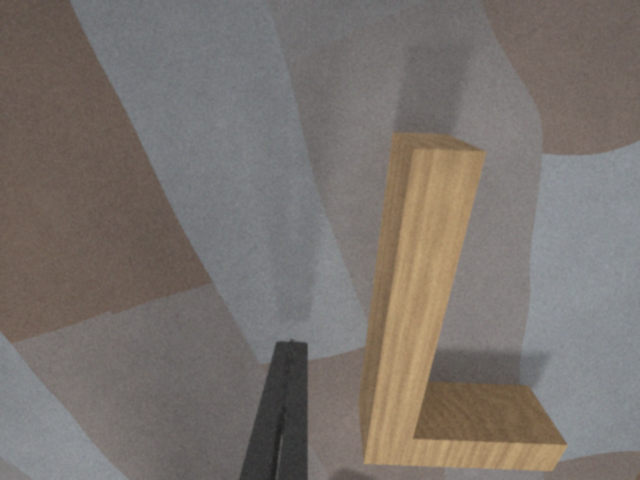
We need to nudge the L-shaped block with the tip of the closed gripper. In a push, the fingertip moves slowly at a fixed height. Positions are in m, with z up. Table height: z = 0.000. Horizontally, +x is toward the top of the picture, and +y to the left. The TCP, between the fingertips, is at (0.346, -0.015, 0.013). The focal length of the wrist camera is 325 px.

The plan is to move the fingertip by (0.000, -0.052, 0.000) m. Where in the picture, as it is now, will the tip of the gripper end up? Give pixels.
(424, 354)

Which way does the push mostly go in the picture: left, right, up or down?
right

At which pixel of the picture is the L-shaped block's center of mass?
(425, 358)

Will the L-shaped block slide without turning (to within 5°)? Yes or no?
Yes

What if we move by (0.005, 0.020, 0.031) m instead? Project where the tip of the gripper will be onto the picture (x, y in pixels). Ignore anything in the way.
(216, 415)

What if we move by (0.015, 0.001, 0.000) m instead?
(289, 322)

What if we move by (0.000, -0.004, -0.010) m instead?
(304, 334)

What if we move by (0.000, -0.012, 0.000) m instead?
(322, 352)
